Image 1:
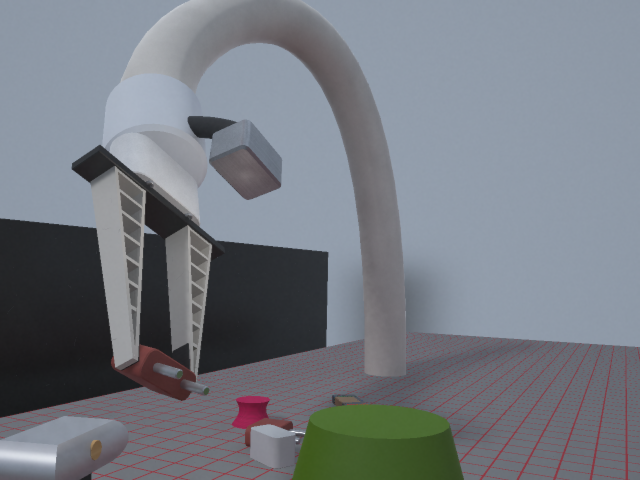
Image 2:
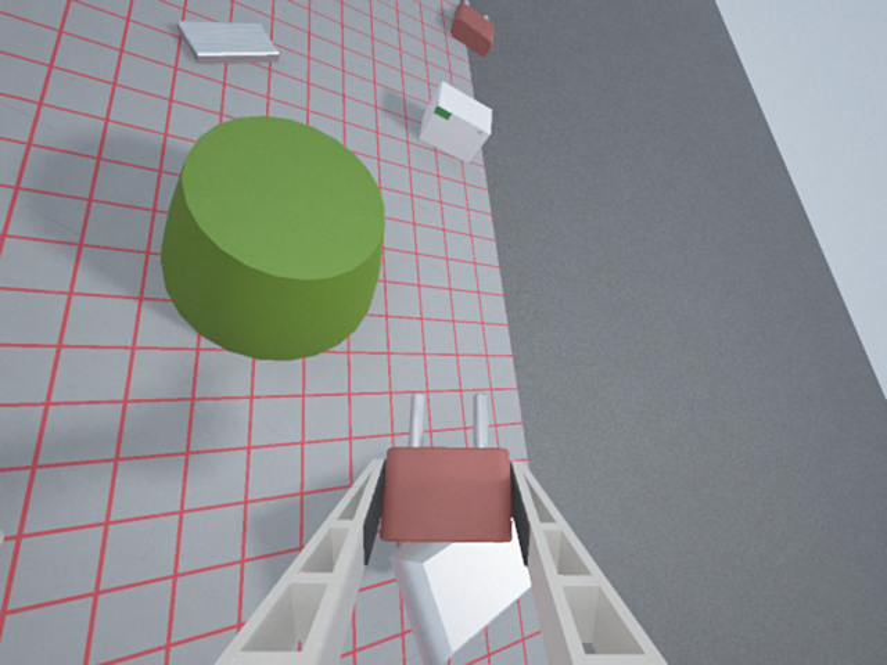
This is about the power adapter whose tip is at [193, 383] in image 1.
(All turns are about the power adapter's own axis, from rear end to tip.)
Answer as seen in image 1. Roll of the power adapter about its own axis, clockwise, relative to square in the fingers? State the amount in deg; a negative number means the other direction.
2.7
